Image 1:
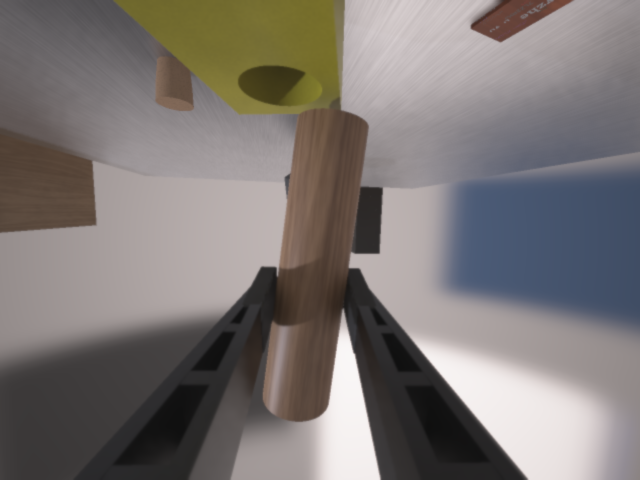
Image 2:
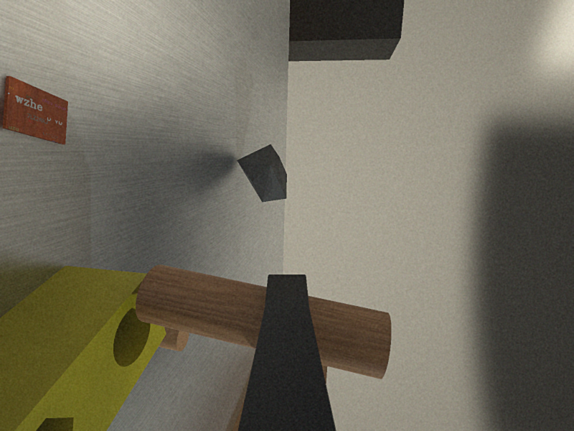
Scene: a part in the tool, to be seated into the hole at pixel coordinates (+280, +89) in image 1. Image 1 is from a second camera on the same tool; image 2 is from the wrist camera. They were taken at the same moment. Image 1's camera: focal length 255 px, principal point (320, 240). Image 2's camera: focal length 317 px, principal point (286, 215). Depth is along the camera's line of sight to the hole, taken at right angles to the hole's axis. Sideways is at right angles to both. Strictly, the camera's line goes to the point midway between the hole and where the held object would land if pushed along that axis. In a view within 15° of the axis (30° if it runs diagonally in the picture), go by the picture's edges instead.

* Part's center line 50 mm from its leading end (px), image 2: (245, 313)
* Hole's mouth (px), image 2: (133, 334)
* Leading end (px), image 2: (153, 292)
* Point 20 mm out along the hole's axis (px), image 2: (169, 339)
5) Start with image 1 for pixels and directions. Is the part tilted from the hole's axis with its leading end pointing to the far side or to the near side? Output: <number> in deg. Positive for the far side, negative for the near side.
2
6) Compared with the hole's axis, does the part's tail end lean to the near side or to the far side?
Near side
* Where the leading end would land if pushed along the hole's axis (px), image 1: (333, 102)
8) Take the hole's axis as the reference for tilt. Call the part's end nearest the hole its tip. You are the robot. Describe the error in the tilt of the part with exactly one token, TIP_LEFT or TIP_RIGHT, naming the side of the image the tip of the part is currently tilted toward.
TIP_RIGHT
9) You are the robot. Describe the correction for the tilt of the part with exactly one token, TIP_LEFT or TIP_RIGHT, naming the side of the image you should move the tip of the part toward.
TIP_LEFT
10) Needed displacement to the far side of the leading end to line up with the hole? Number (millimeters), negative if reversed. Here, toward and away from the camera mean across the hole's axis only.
-9.5
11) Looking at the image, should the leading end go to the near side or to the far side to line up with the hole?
Near side
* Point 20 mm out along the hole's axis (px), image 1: (280, 145)
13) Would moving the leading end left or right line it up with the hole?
Left
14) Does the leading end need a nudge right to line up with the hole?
No
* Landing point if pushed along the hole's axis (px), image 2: (138, 290)
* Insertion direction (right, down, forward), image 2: [-0.99, -0.06, 0.16]
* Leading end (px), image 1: (332, 124)
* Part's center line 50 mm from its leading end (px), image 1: (316, 244)
